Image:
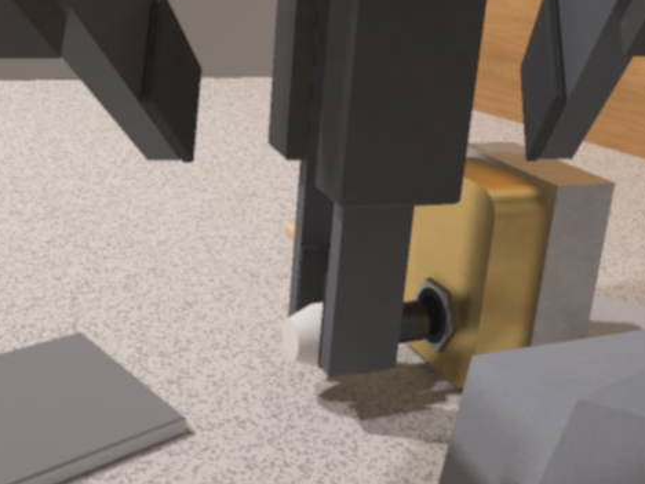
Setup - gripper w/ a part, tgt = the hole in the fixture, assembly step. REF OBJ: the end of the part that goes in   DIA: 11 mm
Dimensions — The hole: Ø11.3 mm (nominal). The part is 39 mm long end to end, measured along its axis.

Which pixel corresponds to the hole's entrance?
(430, 315)
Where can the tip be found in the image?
(423, 319)
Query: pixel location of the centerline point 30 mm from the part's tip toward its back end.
(324, 334)
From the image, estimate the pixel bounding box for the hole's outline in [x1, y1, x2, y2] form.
[420, 295, 441, 335]
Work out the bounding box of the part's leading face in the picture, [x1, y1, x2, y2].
[416, 305, 431, 333]
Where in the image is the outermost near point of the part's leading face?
(430, 318)
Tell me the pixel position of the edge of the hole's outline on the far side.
(420, 317)
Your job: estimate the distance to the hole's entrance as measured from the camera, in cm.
22.3 cm
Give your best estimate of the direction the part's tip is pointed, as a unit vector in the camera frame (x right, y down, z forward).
[0.87, -0.04, 0.49]
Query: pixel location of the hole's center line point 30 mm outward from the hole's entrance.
(332, 329)
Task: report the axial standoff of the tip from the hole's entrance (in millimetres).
2.8 mm
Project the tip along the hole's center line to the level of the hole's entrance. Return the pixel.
(432, 318)
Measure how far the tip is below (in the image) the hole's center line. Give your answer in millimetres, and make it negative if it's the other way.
0.8
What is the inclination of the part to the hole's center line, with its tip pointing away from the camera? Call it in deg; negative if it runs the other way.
0.0
